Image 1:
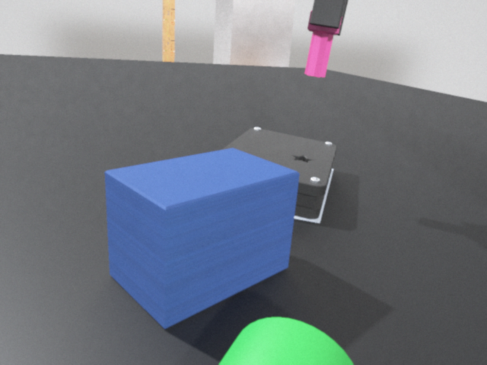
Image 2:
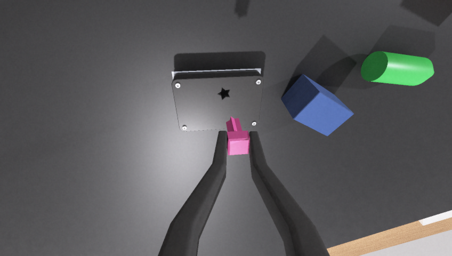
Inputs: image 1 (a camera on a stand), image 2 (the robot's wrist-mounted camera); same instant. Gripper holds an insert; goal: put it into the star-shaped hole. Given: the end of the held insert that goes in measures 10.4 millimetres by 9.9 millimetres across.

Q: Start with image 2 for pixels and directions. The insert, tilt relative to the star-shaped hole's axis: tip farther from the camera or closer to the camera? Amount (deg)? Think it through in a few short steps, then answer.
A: If it were straight, the insert would be seen about 35° from end-on
It's seen about 35° from end-on
Its rear end leans 35 - 35 = 0°
Answer: 0°
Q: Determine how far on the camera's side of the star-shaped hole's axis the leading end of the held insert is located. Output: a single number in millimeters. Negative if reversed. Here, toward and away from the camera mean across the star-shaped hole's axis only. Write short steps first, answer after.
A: Image 2: tip at [232, 121], star-shaped hole at [224, 93]
Image 1: tip at [314, 75], star-shaped hole at [302, 158]
Let g be the gap along the axis, d the offset away from image 2's camera, and s the offset to the right in image 2
s ≈ 1.7 mm
In image 2 it looks 22.3 mm out along the axis: 0.45 g + 0.89 d - 0.01 s = 22.3
In image 1 it looks 42.1 mm out along the axis: 0.96 g - 0.03 d - 0.28 s = 42.1
Solving: g = 44.4 mm, d = 2.6 mm
Answer: -2.6
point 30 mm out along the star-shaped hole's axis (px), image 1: [313, 104]
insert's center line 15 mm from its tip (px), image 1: [320, 44]
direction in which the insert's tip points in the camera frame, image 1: [-0.14, 0.93, 0.35]
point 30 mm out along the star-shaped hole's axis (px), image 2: [227, 109]
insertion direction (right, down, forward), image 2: [-0.11, -0.59, 0.80]
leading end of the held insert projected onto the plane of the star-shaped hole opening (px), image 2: [226, 95]
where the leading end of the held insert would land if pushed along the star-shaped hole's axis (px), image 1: [297, 158]
